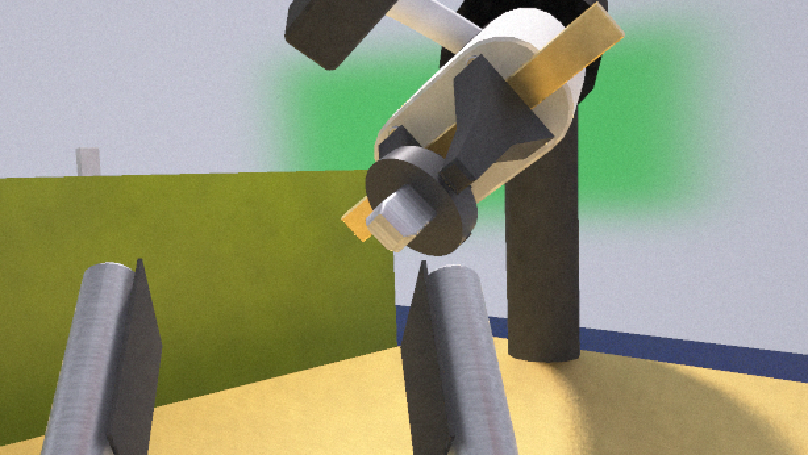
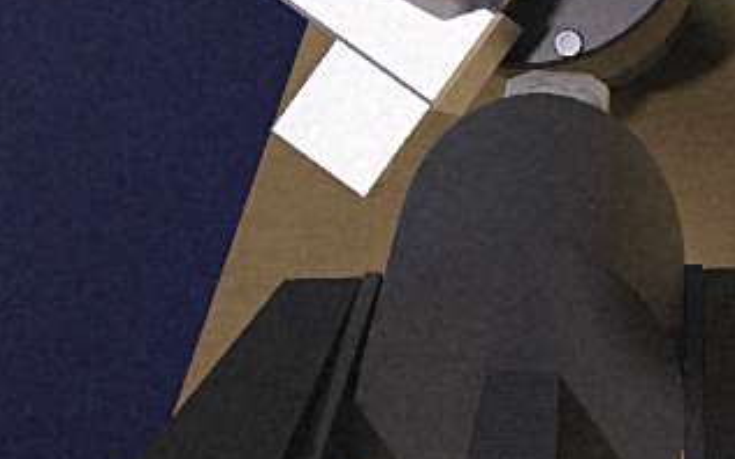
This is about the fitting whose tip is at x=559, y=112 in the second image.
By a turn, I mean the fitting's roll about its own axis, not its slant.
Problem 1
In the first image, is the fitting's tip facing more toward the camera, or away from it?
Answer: Toward
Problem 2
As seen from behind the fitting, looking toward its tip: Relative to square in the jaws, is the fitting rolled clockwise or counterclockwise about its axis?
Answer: Clockwise
